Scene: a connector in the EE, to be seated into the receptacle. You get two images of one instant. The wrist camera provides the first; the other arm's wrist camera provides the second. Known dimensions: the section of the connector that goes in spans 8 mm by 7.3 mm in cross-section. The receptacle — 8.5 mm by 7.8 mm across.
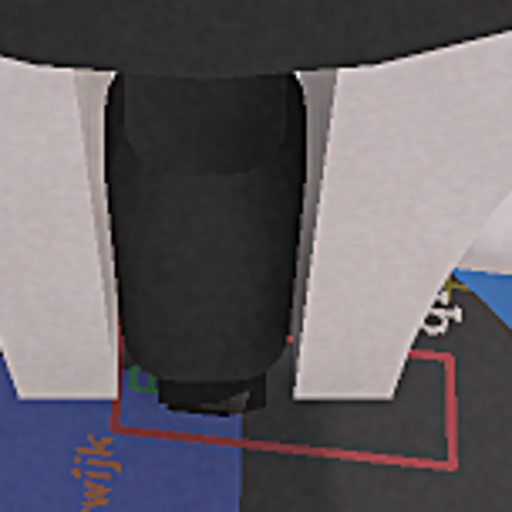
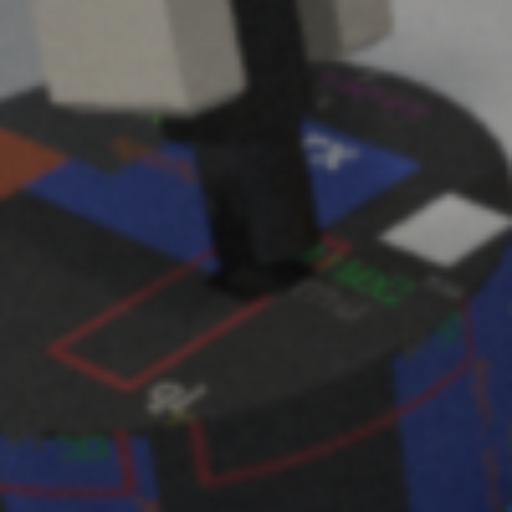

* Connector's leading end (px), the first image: (205, 355)
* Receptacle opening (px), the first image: (217, 369)
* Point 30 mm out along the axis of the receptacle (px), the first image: (293, 124)
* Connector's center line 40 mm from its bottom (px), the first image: (205, 135)
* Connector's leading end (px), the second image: (265, 254)
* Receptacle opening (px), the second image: (257, 275)
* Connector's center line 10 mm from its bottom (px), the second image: (245, 149)
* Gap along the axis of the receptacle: 2 mm
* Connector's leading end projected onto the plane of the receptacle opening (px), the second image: (267, 269)
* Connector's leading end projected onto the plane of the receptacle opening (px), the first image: (202, 367)
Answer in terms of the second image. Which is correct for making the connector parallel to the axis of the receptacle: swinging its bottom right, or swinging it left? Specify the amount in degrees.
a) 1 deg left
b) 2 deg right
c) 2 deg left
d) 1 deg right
c
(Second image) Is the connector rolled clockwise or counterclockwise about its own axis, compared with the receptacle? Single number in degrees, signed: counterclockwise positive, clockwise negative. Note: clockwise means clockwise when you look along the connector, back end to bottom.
3
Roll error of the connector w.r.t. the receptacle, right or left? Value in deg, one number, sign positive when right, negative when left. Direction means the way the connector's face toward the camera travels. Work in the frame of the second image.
3
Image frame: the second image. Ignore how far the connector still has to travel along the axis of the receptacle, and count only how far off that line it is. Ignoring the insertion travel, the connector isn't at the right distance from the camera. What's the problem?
It's too far from the camera.
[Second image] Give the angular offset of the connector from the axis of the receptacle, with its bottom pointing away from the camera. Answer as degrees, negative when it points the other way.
-17
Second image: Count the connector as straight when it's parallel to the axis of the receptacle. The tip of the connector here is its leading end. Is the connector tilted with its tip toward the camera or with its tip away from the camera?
It's tilted 17° with its tip toward the camera.
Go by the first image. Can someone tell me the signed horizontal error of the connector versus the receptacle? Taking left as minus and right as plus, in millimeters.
-1 mm
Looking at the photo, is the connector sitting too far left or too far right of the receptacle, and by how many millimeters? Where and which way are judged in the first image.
Too far left, 1 mm
